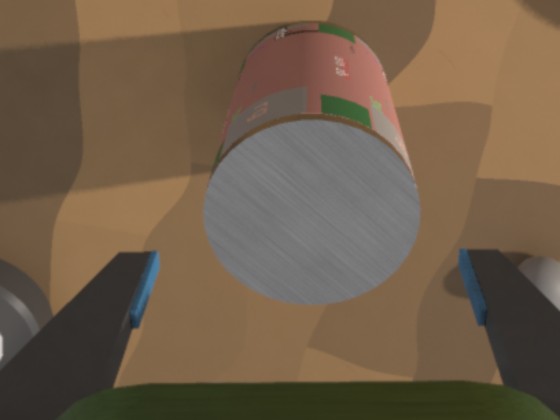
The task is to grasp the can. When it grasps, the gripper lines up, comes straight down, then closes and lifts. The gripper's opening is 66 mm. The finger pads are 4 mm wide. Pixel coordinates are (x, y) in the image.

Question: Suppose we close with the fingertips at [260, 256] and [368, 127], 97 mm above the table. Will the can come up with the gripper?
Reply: No
